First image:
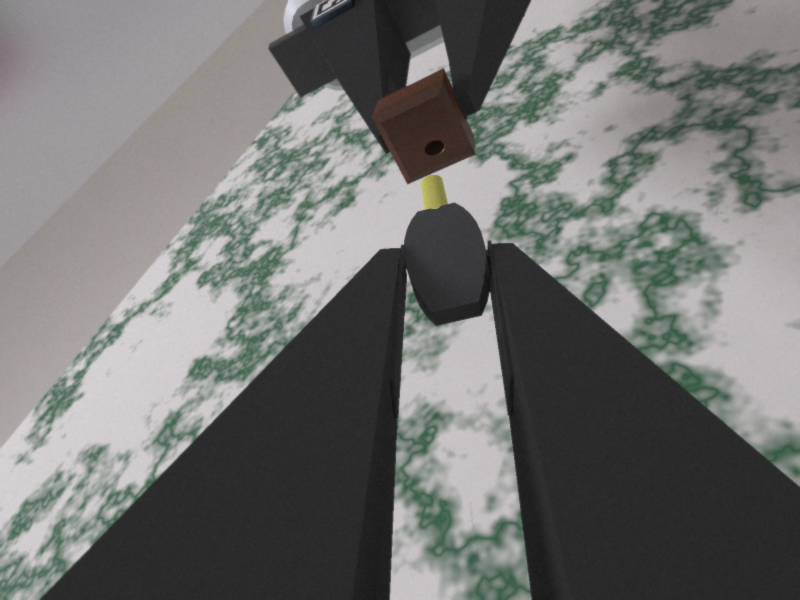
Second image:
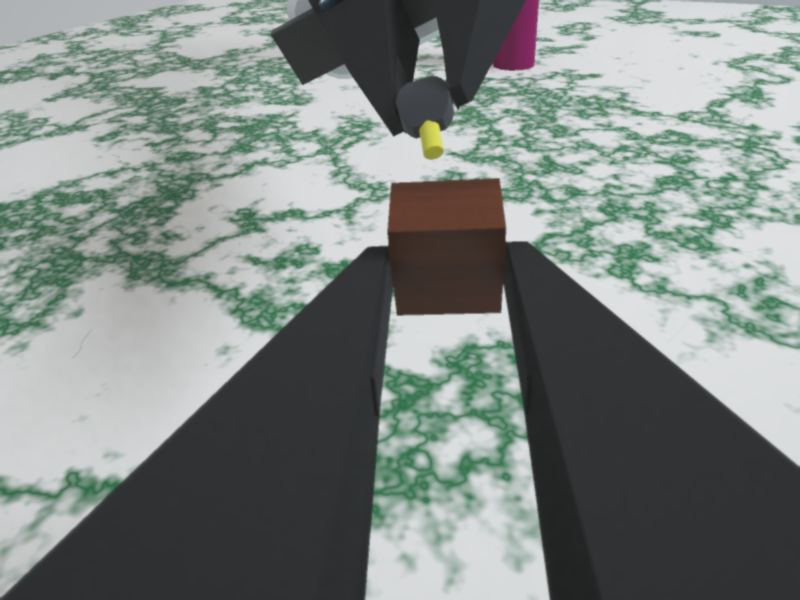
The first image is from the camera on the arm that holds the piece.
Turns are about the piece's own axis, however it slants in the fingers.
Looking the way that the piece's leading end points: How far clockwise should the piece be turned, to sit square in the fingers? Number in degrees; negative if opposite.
10
